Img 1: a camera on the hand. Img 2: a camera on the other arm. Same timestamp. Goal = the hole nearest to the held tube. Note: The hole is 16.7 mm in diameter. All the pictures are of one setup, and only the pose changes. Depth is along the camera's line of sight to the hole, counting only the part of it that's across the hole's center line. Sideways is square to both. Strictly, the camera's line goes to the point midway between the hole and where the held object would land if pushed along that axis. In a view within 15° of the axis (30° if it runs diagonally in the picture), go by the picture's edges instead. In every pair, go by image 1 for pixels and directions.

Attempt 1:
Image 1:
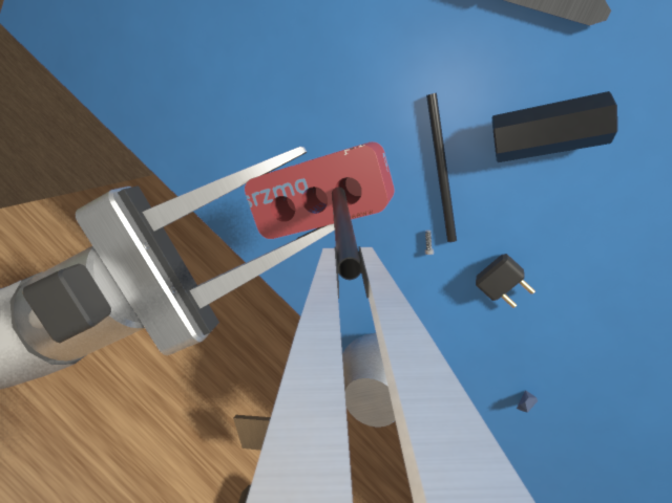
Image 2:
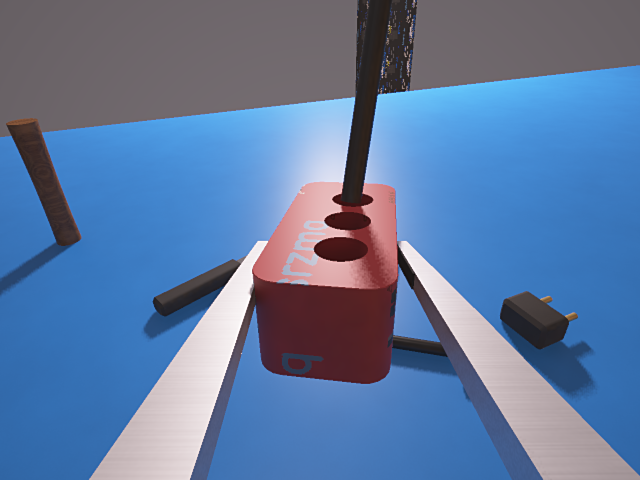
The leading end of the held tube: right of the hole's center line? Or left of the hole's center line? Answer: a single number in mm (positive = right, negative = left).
-5.8

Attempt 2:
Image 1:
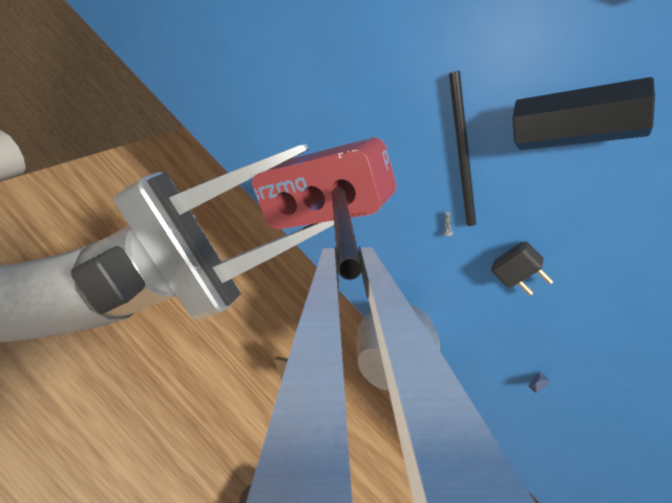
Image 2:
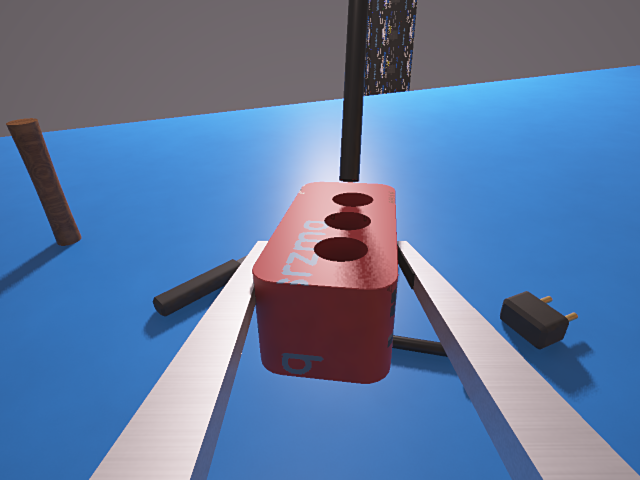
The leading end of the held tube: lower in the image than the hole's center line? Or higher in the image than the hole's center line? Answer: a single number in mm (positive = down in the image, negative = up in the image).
-1.2
